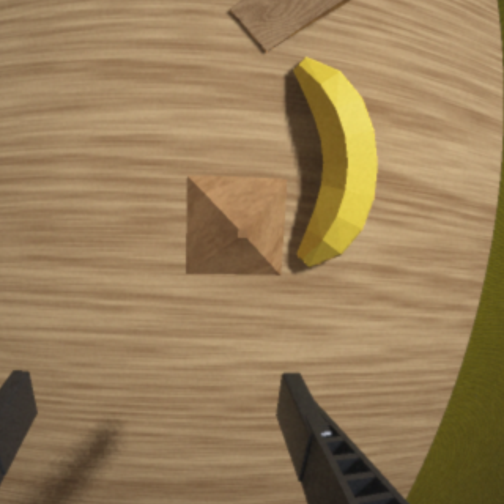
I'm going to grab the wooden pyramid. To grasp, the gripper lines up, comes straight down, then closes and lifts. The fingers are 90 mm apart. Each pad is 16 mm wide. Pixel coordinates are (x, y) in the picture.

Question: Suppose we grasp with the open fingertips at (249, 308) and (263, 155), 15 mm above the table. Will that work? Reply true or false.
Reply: false
